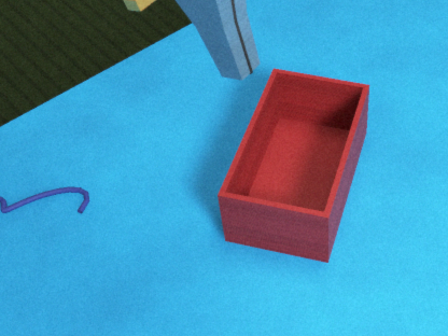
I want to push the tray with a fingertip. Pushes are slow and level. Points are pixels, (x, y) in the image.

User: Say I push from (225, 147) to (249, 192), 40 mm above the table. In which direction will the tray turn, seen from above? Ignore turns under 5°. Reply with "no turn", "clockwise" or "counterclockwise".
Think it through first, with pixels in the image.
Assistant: In the image, it goes mostly down.
The center of mass is at (299, 165). Projected to the push's height, it's at (299, 148).
The push's line passes left of the center of mass.
Pushing down, left of the center of mass, turns it counterclockwise.
Answer: counterclockwise
